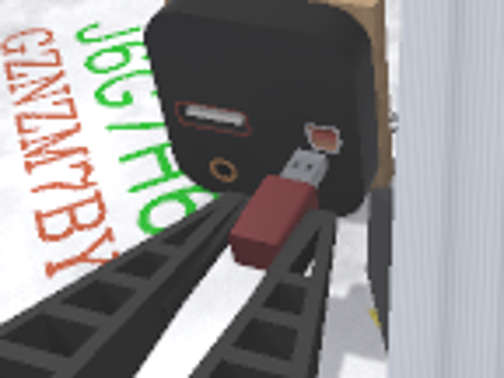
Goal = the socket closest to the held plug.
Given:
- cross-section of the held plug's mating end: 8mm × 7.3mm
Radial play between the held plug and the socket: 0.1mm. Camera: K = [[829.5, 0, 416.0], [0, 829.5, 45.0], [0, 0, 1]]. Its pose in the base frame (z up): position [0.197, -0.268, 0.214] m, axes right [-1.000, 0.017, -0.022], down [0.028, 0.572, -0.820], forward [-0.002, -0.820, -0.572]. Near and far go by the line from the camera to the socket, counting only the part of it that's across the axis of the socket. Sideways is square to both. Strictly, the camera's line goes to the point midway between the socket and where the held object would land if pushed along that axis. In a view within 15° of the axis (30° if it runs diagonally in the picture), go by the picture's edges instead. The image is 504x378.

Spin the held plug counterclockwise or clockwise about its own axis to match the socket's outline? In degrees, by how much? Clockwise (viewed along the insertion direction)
Can't tell exactly from this view: probably between 20° clockwise and 21° counterclockwise. I'd look again from closer, or from another side.
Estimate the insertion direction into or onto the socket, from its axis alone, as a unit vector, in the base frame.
[-0.30, -0.95, 0.00]
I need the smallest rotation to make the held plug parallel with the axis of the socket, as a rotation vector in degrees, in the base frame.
[1, 0, 2]
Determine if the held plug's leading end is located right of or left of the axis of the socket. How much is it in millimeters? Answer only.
0.5 mm right
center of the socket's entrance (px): (323, 138)
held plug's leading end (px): (313, 161)
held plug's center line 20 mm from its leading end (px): (279, 217)
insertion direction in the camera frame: [0.28, -0.55, 0.78]
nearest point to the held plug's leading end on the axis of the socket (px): (309, 163)
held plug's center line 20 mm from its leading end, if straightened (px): (281, 216)
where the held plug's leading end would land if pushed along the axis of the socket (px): (327, 137)
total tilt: 2°
